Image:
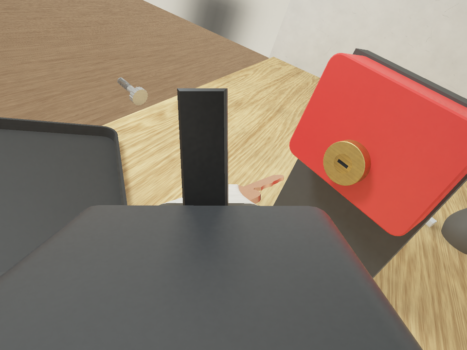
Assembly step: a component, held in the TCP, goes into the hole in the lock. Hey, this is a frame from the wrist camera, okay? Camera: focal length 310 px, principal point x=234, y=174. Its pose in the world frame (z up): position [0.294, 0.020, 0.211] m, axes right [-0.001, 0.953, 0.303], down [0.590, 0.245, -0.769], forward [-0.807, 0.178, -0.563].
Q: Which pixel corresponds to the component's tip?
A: x=282, y=176
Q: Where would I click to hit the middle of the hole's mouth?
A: x=342, y=163
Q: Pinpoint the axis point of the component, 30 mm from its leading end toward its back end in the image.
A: x=246, y=191
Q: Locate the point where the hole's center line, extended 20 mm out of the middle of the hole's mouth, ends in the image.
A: x=326, y=168
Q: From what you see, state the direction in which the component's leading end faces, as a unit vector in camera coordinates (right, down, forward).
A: [0.68, -0.23, 0.69]
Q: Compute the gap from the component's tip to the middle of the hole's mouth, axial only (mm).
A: 65.3 mm
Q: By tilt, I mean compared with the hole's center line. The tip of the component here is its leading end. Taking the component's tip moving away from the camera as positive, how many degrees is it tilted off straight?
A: 3°
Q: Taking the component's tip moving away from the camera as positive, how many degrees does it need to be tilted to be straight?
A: -3°
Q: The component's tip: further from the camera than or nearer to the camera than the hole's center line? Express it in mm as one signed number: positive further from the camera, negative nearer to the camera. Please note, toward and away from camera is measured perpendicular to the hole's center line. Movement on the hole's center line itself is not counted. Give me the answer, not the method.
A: -1.0
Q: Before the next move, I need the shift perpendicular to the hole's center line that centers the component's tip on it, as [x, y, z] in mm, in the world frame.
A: [1.5, 1.3, -2.8]
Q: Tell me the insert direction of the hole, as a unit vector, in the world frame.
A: [-0.63, 0.77, 0.00]
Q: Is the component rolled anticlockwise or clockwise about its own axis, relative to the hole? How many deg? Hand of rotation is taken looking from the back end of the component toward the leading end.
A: Anticlockwise, 27°
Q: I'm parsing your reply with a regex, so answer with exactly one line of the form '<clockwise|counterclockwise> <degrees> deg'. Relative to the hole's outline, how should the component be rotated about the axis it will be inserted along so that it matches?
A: clockwise 27 deg
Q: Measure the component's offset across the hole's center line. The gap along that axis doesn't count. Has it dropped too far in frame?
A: No
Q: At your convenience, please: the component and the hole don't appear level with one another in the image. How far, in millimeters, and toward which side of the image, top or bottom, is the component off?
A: Toward the top, 3.3 mm
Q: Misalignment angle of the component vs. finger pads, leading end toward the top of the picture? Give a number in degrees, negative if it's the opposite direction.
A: 2
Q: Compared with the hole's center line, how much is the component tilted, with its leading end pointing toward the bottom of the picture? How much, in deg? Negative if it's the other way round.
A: -4
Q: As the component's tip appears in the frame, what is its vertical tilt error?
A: Tip tilted up
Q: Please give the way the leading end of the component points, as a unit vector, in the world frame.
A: [-0.69, 0.72, -0.01]
